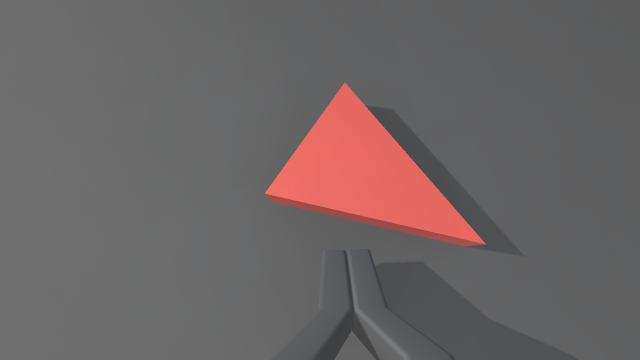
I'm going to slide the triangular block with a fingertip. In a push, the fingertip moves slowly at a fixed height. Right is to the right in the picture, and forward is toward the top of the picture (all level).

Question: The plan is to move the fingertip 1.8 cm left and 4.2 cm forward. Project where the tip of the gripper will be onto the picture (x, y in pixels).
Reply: (300, 159)

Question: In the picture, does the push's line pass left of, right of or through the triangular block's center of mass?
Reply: Left of it

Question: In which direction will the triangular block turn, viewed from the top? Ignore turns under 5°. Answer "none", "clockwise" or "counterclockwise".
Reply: clockwise
